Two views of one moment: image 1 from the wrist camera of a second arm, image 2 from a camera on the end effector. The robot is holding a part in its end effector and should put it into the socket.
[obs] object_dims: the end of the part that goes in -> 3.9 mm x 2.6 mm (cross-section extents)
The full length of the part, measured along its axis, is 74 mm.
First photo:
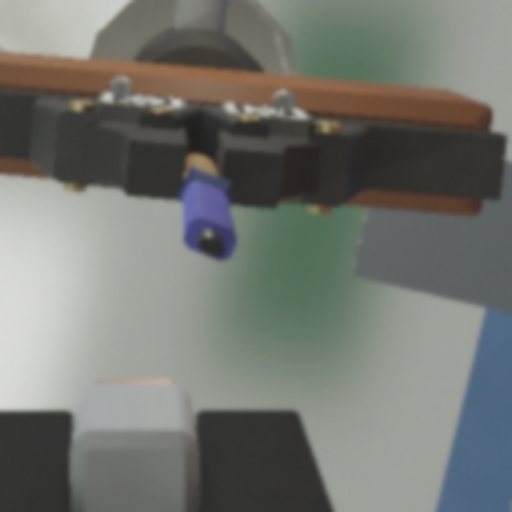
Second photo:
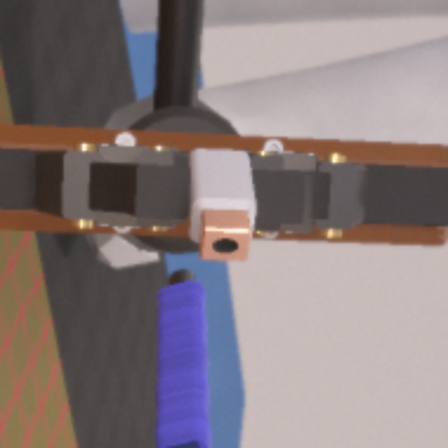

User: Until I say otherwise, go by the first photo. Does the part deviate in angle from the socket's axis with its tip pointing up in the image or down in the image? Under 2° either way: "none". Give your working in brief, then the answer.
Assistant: Tip at (211, 247)
50 mm back along its center line: (203, 184)
If it were straight, that would be at (193, 199)
The difference has a component of 15.6 px up in the image
At about 5.93 px/mm, that's 15.6 / 5.93 = 2.6 mm
Its rear end leans asin(2.6 / 50) = 3° that way, so its tip points down in the image
=> down
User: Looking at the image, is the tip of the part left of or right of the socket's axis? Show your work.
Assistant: Tip at (211, 247), socket at (134, 411)
Gap along the axis ≈ 25.1 mm
Pushed straight in, it lands at (225, 284)
Its miss has a component of 90.8 px right
Scale that way ≈ 9.28 px/mm
Offset = 90.8 / 9.28 = 9.8 mm
=> right
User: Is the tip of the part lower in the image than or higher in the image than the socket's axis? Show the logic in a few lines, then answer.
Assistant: Tip at (211, 247), socket at (134, 411)
Gap along the axis ≈ 25.1 mm
Pushed straight in, it lands at (225, 284)
Its miss has a component of 127.4 px up in the image
Scale that way ≈ 9.15 px/mm
Offset = 127.4 / 9.15 = 13.9 mm
=> higher
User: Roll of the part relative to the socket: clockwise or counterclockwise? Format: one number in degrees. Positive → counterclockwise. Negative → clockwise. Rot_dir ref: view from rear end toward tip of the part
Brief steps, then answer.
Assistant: Across its tip, its midline runs from (197, 241) to (225, 252)
Matched to the socket, that would run from (196, 247) to (226, 247)
So it's rolled about 22° counterclockwise
=> +22
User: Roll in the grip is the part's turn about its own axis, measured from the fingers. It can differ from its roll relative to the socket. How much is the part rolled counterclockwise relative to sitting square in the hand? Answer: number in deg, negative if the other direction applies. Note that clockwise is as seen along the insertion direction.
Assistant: +17
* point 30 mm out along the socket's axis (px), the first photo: (134, 345)
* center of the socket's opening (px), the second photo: (225, 246)
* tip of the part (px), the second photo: (181, 275)
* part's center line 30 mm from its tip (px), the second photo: (182, 417)
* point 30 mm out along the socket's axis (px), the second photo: (238, 366)
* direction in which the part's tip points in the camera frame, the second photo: [-0.01, -0.63, 0.78]
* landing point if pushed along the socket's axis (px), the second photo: (175, 178)
